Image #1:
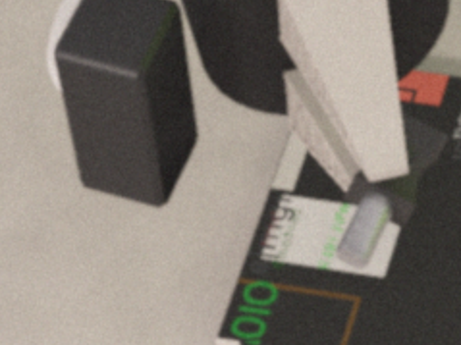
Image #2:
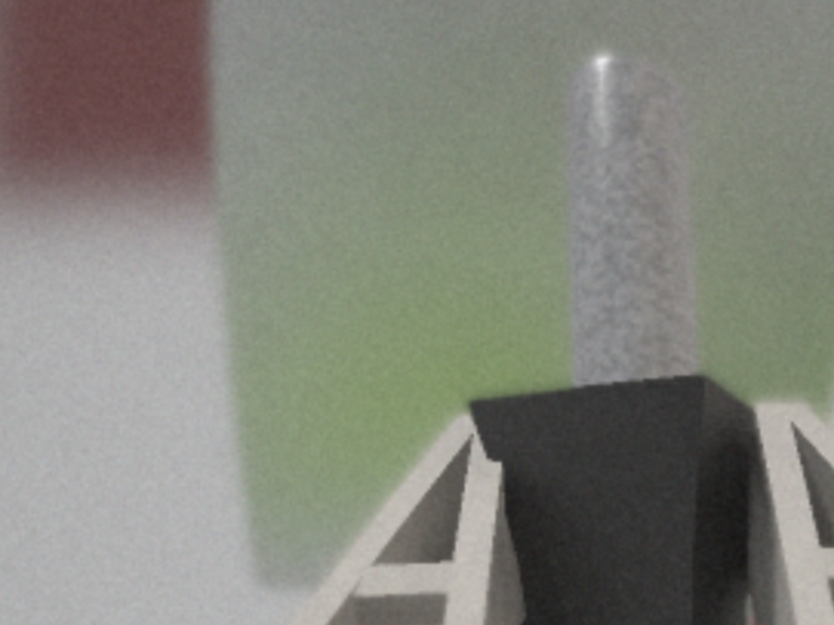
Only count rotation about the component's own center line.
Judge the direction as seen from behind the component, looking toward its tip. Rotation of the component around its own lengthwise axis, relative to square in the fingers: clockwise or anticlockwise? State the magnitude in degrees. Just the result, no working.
18.4° anticlockwise

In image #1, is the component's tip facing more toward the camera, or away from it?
Toward
